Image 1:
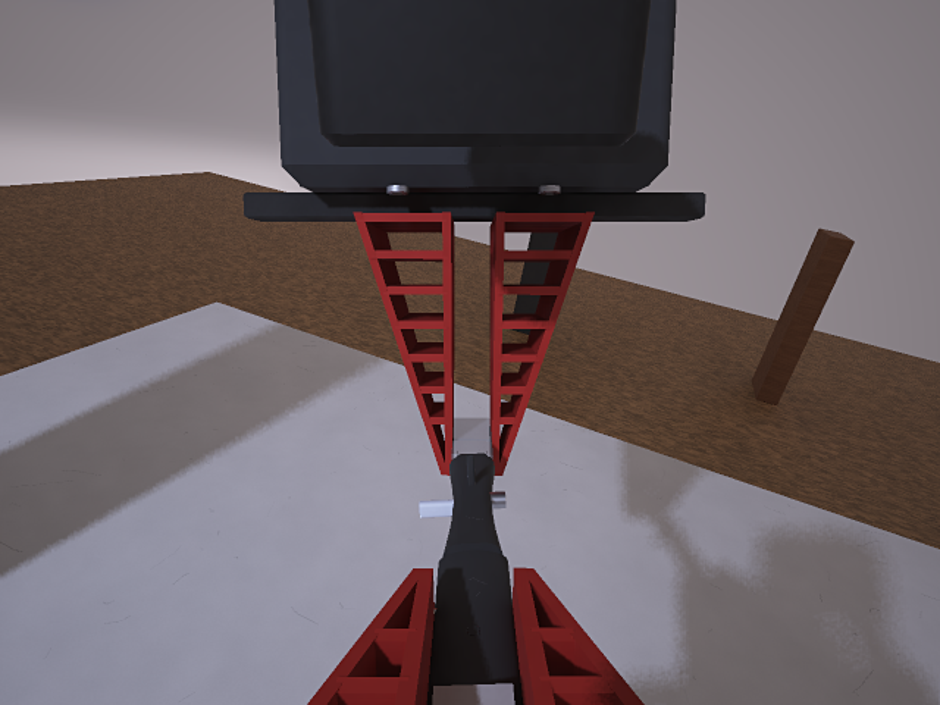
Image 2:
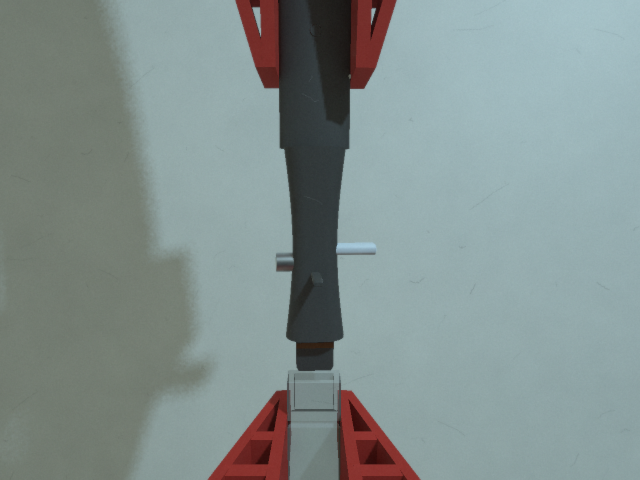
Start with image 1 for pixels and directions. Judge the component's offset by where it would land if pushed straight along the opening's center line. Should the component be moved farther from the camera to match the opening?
Yes
